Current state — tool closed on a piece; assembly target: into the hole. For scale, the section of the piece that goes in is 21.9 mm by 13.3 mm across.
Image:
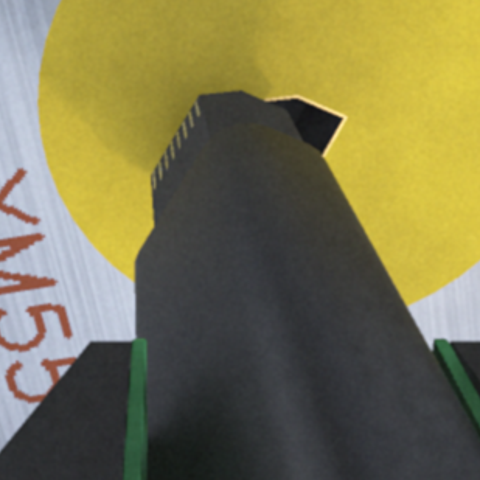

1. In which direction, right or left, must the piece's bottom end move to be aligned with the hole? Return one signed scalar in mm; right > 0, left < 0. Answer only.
8.8
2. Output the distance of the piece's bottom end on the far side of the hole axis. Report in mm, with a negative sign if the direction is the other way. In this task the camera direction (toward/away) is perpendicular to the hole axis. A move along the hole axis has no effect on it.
-6.4
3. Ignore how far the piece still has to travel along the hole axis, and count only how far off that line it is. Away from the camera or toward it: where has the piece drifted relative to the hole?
Toward it
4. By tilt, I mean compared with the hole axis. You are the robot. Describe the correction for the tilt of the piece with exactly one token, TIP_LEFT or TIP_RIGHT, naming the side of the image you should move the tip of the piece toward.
TIP_RIGHT
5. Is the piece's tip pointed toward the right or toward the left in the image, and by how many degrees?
Toward the left, 4°
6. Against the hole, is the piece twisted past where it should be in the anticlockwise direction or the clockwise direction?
clockwise
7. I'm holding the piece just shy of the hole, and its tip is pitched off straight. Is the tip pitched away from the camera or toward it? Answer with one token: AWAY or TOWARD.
TOWARD
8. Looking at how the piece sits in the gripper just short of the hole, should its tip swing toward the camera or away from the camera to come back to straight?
Its tip should swing 5° away from the camera.
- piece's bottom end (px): (212,150)
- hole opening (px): (272,159)
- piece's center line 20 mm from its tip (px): (242,270)
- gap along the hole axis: 3.8 mm
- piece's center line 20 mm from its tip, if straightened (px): (227,260)
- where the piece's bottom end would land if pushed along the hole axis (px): (210,135)
